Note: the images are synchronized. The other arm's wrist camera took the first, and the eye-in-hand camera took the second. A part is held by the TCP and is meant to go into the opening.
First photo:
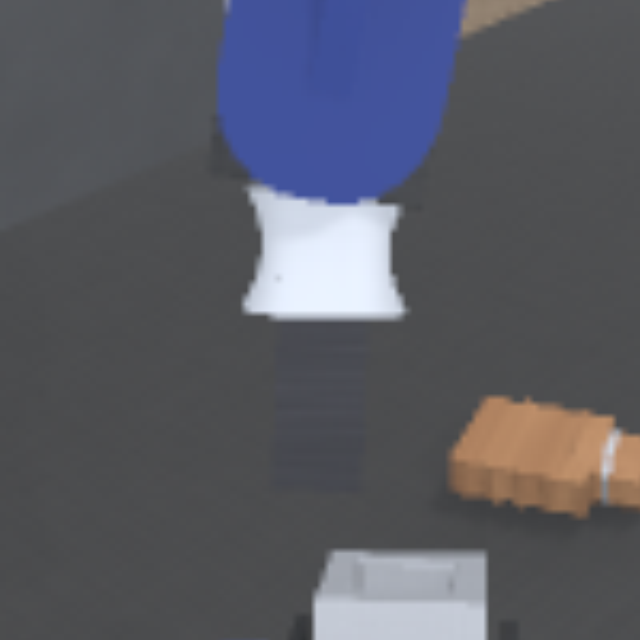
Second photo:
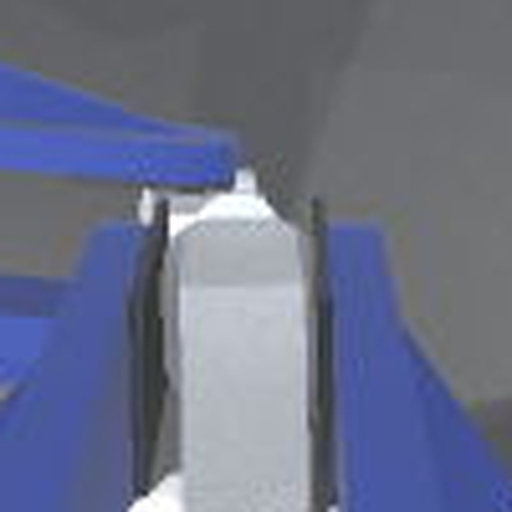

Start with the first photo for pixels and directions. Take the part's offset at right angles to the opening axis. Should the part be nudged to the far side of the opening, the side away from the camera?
No
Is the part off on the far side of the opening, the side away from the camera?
Yes
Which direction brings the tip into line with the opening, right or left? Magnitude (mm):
7.0 mm right
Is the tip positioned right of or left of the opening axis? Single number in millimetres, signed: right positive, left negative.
-7.0
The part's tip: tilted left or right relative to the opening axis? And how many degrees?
2° left
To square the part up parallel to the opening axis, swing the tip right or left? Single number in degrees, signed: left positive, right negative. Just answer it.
-2
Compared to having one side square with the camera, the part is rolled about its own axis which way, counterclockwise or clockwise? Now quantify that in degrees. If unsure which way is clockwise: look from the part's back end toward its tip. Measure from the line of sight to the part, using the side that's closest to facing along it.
Unclear from this view: somewhere between 24° clockwise and 10° counterclockwise. A closer look or another angle would help.
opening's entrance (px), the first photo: [404, 575]
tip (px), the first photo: [317, 480]
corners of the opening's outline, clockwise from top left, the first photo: [360, 560], [453, 563], [451, 592], [352, 589]
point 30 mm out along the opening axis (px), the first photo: [406, 189]
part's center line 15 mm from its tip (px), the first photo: [324, 294]
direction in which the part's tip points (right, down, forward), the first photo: [-0.03, 1.00, -0.02]
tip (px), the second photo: [235, 222]
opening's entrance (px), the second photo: [195, 269]
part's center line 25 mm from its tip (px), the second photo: [238, 290]
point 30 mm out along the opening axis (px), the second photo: [197, 354]
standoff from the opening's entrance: 6.2 mm
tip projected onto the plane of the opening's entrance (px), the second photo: [233, 210]
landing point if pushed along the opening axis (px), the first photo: [317, 557]
